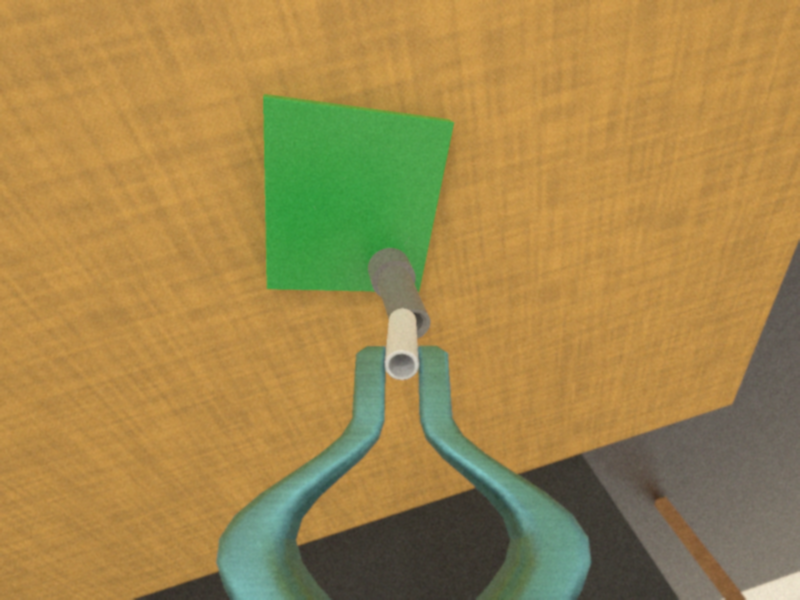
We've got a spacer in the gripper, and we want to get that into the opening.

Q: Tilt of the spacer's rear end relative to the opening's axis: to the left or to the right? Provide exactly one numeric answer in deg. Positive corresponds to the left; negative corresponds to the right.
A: 8
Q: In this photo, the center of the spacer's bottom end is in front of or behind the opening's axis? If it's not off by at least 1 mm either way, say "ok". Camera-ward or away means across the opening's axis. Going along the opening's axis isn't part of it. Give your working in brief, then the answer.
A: Leading end at [402, 321], opening at [411, 325]
Gap along the axis ≈ 5.6 mm
Pushed straight in, it lands at [398, 310]
Its miss has a component of 18.1 px toward the viewer
Scale that way ≈ 2.51 px/mm
Offset = 18.1 / 2.51 = 7.2 mm
Answer: in front
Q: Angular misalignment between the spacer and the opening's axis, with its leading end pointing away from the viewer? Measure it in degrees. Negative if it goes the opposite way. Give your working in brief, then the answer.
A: Leading end at [402, 321]
20 mm back along its center line: [401, 352]
If it were straight, that would be at [418, 366]
The difference has a component of 16.1 px toward the viewer
At about 2.86 px/mm, that's 16.1 / 2.86 = 5.6 mm
Its rear end leans asin(5.6 / 20) = 16° that way, so its leading end points away from the viewer
Answer: 16
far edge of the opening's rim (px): [414, 334]
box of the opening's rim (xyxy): [398, 314, 423, 335]
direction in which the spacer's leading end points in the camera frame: [0.01, -0.35, 0.94]
